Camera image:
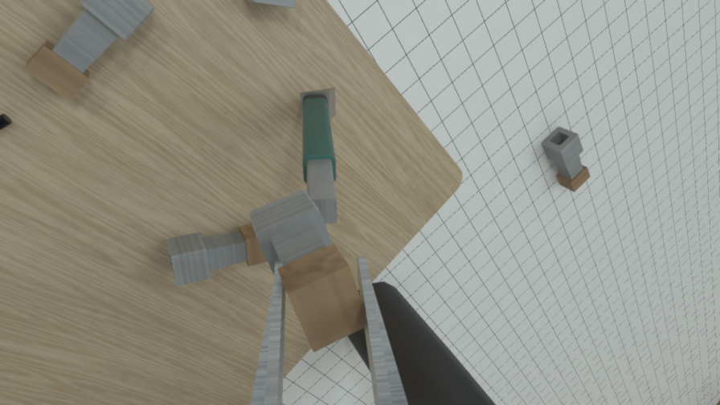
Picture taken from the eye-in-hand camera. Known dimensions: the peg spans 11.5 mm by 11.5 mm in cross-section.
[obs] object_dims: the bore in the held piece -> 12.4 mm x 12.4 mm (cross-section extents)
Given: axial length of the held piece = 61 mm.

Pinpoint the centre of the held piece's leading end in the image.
(286,225)

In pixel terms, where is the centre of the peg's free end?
(322,211)

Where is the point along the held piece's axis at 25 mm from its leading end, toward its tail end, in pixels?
(301,253)

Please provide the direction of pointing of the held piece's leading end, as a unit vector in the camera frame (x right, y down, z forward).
[-0.34, -0.35, 0.88]

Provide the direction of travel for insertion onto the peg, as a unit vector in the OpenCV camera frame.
[-0.10, -0.48, 0.87]

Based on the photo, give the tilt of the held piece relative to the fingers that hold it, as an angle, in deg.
20

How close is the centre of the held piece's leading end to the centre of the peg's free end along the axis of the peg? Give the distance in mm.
4 mm

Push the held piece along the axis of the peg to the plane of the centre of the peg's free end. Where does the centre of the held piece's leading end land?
(287,220)

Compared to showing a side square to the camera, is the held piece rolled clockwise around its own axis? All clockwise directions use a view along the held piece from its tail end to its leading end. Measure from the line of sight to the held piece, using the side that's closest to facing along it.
Yes

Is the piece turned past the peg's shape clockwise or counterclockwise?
counterclockwise

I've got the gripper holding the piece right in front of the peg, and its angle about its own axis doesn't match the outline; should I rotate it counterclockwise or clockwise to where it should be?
Rotate it 15° clockwise.

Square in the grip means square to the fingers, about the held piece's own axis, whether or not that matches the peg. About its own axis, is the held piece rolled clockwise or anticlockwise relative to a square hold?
Anticlockwise

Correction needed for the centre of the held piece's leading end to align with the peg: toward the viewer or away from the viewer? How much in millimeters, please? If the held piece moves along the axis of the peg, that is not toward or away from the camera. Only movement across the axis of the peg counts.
4 mm toward

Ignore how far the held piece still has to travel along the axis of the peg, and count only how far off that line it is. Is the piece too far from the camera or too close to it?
Too far from the camera, by 4 mm.

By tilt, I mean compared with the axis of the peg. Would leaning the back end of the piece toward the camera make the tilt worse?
Yes

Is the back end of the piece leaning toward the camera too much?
Yes

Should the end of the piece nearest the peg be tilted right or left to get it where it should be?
right

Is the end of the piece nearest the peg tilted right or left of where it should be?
left
